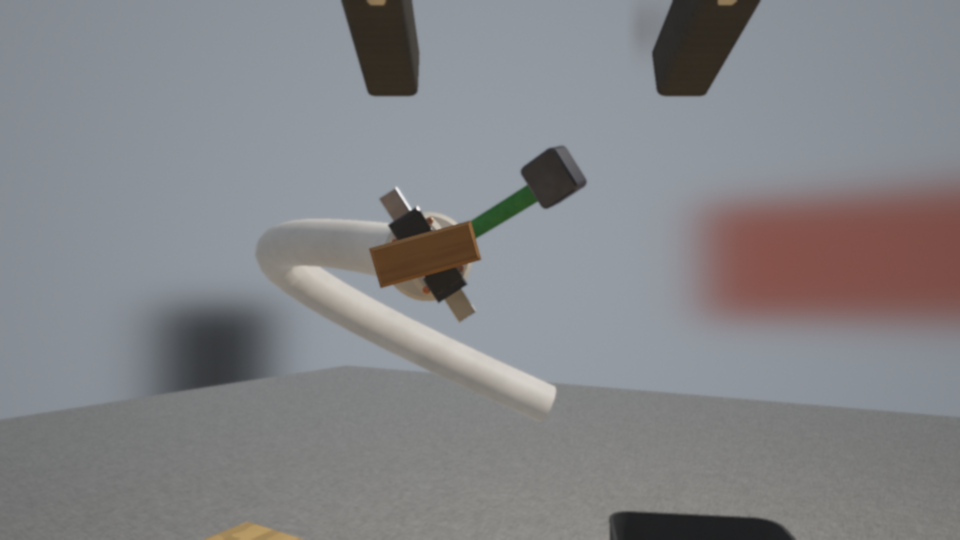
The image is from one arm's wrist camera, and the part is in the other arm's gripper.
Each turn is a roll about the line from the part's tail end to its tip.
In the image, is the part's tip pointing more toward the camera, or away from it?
Toward

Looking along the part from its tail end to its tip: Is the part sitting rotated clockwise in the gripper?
No

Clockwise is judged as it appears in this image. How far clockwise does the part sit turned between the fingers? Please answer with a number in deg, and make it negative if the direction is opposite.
17

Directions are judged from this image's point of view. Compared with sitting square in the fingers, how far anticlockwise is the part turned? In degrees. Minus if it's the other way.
-17

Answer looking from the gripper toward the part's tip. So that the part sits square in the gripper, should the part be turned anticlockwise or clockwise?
Clockwise
